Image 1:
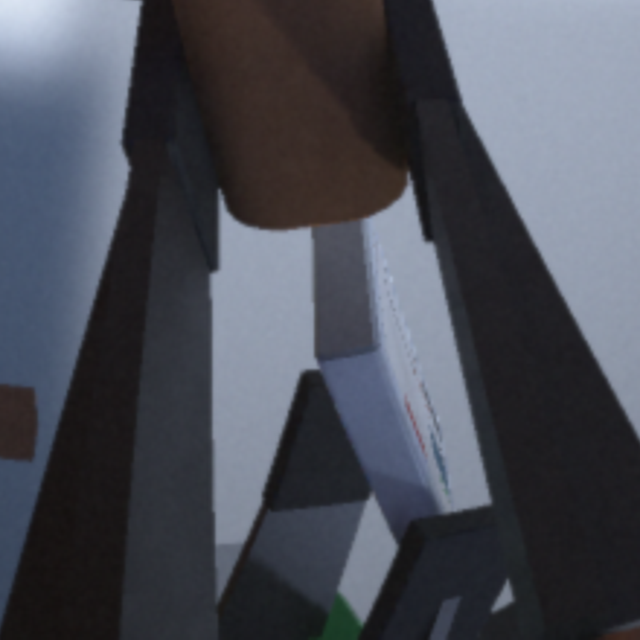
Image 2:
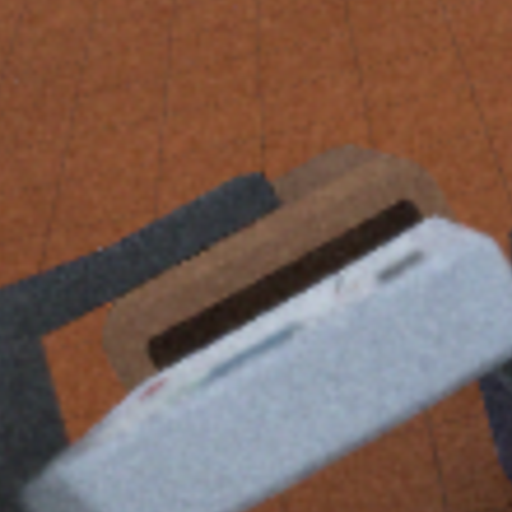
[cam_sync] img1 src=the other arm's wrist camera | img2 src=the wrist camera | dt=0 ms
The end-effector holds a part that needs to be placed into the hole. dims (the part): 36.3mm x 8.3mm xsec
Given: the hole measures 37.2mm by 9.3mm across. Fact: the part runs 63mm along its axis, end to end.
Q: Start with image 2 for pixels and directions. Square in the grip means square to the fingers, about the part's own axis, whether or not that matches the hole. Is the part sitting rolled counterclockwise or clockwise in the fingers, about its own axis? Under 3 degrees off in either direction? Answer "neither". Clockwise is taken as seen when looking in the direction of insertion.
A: Counterclockwise

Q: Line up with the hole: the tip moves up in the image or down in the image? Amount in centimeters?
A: 0.01 cm up

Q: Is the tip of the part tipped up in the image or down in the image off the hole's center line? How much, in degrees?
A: 2.9 degrees down

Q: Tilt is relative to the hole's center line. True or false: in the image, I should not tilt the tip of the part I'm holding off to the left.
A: False
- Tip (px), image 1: (341,265)
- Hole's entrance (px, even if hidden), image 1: (309,118)
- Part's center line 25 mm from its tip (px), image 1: (380,376)
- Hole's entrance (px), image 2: (295,302)
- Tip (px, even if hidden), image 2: (308,335)
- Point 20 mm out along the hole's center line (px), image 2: (306,325)
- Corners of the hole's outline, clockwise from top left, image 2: (140,342), (410,194), (448,259), (179,408)
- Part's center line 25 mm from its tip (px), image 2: (299,360)
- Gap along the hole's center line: 2.70 cm
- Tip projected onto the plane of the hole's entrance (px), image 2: (293,303)
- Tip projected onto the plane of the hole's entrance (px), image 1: (310,119)
